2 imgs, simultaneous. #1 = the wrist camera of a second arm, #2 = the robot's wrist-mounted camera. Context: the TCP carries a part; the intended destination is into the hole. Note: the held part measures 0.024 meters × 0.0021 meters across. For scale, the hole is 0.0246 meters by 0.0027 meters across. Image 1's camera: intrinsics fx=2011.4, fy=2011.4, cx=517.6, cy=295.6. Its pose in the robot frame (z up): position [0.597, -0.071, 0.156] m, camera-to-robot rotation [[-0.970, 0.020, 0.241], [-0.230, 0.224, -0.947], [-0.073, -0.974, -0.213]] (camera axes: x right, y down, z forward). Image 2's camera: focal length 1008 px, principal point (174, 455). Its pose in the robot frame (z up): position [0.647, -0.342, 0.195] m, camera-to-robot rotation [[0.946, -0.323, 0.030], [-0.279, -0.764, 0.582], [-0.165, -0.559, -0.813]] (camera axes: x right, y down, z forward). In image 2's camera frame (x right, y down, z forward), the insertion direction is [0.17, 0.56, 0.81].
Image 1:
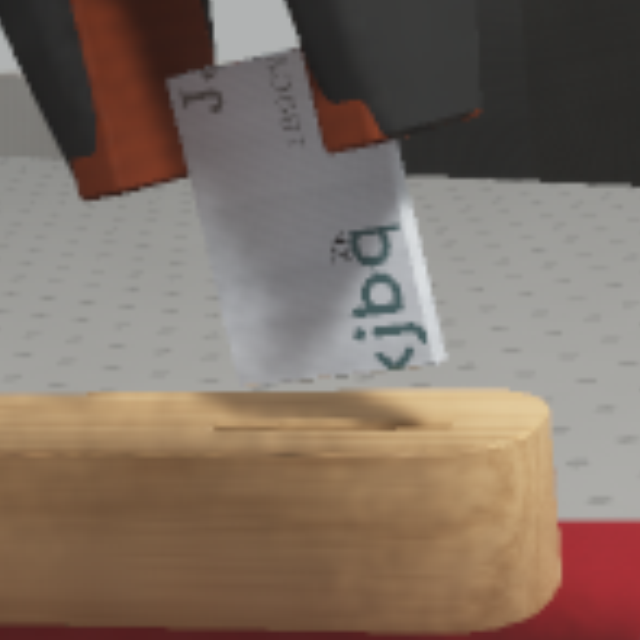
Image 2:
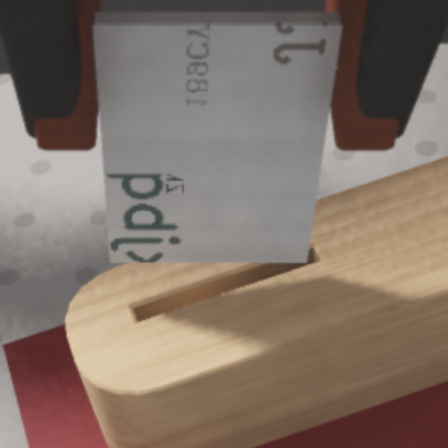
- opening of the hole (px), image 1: (329, 425)
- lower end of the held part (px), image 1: (340, 374)
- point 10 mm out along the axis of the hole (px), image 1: (319, 326)
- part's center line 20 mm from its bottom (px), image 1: (294, 176)
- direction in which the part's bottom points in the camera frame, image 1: [0.21, 0.97, 0.13]
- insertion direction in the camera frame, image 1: [0.07, 0.97, 0.21]
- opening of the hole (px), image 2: (225, 282)
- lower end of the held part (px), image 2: (208, 258)
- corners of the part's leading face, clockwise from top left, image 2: (110, 251), (305, 251), (306, 264), (110, 264)
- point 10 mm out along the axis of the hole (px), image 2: (215, 223)
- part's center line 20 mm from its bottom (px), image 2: (213, 121)
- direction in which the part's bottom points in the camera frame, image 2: [0.00, 0.57, 0.83]
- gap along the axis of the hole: 5.1 mm
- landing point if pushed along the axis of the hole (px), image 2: (213, 286)
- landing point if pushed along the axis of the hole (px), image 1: (345, 424)
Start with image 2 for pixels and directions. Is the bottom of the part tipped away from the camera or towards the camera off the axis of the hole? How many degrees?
1.1 degrees away
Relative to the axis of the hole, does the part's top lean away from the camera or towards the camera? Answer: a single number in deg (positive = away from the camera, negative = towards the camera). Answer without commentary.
-1.1
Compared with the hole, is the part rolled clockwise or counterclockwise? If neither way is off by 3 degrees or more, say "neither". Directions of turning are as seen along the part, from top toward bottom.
clockwise
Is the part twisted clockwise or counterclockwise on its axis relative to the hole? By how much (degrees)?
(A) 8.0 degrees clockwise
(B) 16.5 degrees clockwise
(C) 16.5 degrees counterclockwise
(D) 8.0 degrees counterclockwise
B
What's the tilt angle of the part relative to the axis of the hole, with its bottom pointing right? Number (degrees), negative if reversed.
-9.4
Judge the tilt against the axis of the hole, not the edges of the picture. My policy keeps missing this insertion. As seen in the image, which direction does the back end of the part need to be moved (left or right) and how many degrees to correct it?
Left, 9.4 degrees
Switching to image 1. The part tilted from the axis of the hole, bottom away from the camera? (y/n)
no
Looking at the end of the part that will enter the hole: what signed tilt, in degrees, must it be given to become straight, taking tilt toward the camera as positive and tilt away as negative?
-5.8°
